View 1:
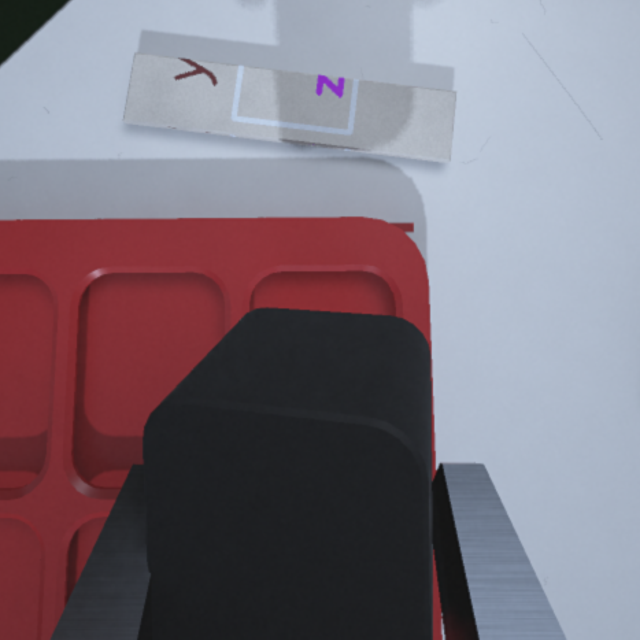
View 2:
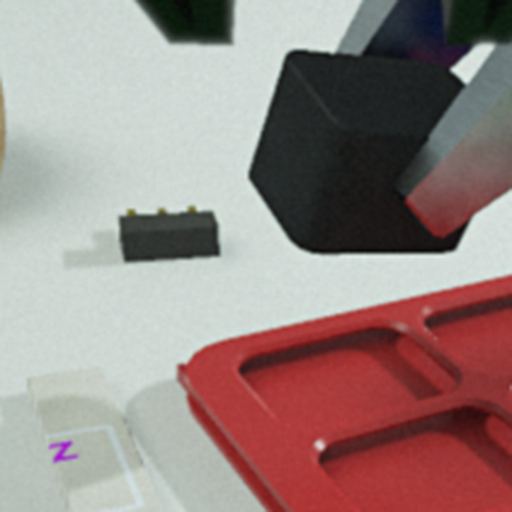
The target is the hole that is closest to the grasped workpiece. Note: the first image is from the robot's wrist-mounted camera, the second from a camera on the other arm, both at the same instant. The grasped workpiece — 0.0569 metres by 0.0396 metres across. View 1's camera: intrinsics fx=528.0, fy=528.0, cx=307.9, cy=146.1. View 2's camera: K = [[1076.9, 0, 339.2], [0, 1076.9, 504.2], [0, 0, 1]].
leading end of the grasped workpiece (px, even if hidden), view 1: [330, 449]
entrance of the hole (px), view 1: [323, 378]
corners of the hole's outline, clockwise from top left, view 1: [248, 272], [395, 271], [401, 489], [247, 490]
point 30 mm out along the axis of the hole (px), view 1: [326, 415]
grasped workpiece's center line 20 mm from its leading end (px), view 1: [307, 524]
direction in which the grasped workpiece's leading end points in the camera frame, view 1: [0.23, -0.06, 0.97]
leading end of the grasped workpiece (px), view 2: [354, 212]
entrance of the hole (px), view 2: [347, 369]
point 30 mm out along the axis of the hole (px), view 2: [353, 283]
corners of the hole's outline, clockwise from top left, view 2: [226, 356], [393, 317], [469, 383], [292, 431]
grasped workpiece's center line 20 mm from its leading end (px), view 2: [379, 150]
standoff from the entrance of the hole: 52.7 mm
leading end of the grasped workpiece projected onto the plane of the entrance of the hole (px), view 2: [342, 371]
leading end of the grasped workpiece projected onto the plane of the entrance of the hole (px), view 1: [323, 372]
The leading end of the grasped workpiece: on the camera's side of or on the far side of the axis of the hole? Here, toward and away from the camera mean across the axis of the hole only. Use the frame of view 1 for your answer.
camera's side
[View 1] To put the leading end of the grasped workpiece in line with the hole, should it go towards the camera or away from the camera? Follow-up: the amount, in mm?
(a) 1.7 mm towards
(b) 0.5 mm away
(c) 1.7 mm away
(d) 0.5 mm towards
c
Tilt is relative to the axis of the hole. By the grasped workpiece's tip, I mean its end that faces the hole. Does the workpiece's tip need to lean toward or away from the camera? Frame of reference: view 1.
It needs to lean away from the camera.
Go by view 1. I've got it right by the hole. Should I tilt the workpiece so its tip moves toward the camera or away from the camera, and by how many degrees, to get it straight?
Tip away from the camera, 10°
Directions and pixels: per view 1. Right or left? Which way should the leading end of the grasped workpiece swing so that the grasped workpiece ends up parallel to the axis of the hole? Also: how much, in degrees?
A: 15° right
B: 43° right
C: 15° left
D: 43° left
C
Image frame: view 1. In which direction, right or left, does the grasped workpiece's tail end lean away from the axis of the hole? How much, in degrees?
15° left
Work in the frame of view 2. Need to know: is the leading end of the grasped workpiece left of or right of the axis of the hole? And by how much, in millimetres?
1.4 mm left
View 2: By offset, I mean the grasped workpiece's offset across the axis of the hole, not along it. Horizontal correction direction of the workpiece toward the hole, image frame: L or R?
R
